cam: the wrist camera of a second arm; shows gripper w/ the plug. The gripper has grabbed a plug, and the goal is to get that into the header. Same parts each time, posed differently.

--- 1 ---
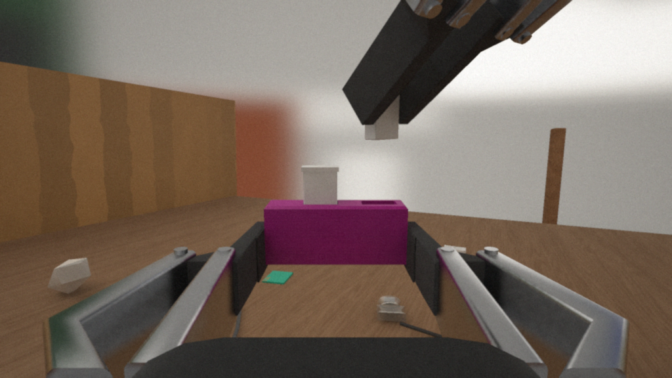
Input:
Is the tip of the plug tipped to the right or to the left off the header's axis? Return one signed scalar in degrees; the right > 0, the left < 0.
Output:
0
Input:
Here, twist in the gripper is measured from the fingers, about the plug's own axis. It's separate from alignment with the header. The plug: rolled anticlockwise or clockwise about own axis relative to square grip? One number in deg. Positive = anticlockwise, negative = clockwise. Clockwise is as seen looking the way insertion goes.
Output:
+2
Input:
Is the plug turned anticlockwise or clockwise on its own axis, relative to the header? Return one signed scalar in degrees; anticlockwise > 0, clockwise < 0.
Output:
+42
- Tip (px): [381, 139]

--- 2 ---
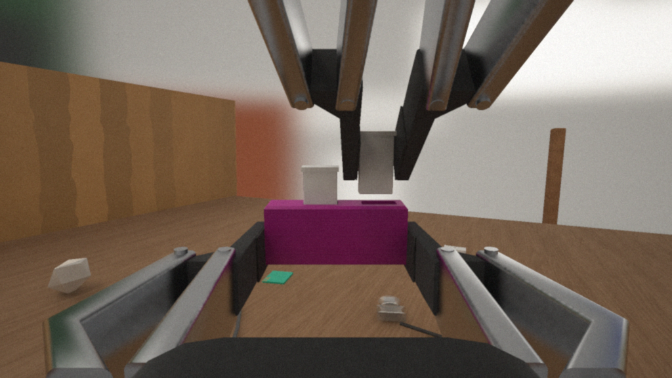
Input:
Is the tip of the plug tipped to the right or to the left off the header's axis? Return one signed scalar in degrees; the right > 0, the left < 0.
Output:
0
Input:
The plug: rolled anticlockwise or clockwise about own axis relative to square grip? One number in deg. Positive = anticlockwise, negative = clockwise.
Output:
0
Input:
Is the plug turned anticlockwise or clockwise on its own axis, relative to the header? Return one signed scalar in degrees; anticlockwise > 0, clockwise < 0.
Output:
0
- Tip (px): [375, 192]

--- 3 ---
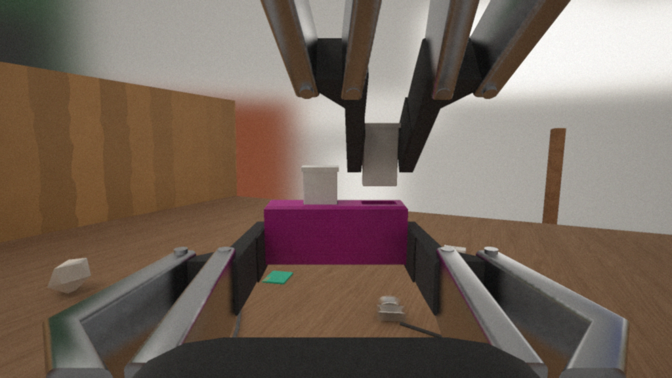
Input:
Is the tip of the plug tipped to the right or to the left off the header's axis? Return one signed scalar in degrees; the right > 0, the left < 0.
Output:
0
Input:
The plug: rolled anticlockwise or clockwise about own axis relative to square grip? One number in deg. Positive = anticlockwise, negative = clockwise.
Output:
0
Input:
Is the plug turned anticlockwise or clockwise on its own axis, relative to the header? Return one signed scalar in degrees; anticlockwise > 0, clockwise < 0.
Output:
0
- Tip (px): [379, 185]

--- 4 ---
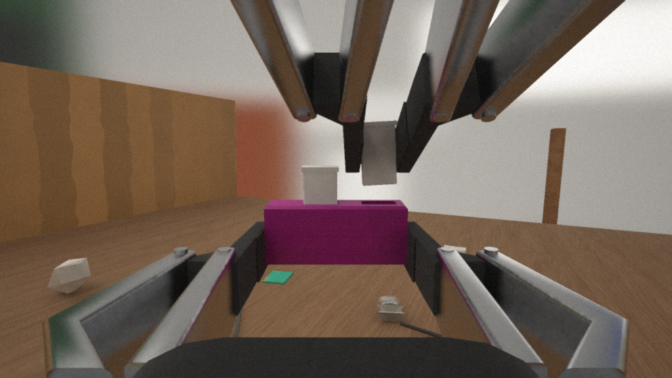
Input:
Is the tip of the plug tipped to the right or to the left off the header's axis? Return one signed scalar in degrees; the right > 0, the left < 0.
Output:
+3
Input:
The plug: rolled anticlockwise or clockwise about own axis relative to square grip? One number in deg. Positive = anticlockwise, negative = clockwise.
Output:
0
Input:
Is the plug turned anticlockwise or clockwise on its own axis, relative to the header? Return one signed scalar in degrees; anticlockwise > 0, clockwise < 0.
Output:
0
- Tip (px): [379, 183]

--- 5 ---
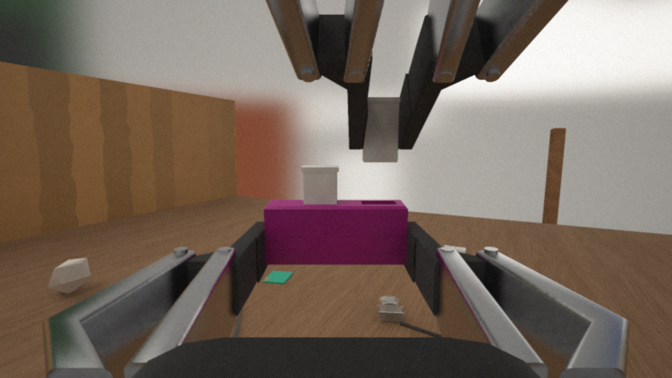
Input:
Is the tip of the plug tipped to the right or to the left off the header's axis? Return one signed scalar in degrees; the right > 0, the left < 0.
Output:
0
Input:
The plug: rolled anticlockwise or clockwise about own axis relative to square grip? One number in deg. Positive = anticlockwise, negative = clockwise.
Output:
0
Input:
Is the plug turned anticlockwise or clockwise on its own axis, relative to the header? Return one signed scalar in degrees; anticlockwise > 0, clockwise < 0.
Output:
0
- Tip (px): [379, 161]

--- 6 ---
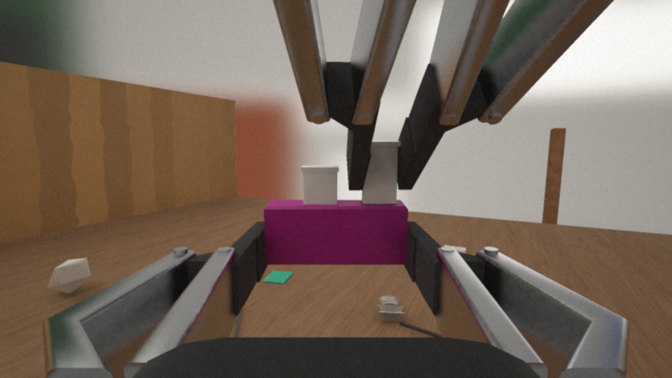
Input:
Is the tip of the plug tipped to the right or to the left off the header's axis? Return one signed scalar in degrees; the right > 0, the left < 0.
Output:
0
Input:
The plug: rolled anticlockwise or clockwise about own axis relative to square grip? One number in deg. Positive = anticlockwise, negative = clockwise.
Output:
-4
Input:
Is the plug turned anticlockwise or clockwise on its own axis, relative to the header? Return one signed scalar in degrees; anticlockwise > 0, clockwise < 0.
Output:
0
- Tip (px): [378, 202]

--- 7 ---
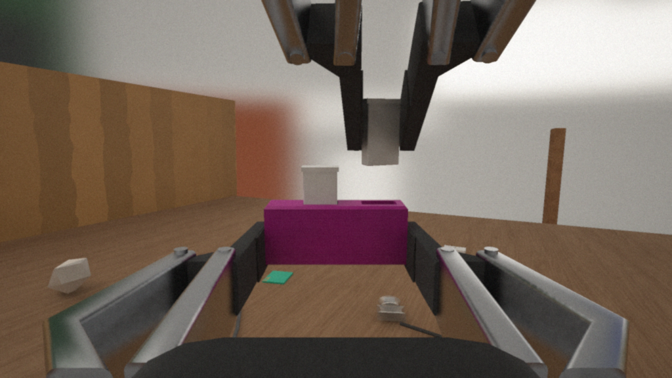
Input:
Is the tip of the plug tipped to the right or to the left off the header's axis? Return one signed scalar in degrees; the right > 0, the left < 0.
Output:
0
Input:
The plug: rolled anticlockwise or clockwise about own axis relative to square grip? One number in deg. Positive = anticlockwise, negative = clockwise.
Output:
+24
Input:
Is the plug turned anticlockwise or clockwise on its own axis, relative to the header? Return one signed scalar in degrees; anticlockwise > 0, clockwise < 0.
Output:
+21
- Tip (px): [380, 164]

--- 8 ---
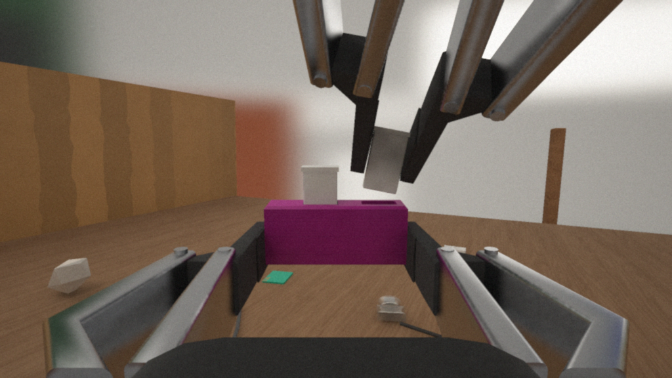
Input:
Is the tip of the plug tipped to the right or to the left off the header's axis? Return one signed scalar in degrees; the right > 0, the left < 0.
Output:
-11
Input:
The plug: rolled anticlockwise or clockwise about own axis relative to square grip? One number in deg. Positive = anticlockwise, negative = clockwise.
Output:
+2
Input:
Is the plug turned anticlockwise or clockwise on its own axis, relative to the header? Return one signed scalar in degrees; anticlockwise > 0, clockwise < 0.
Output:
-3
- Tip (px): [378, 190]
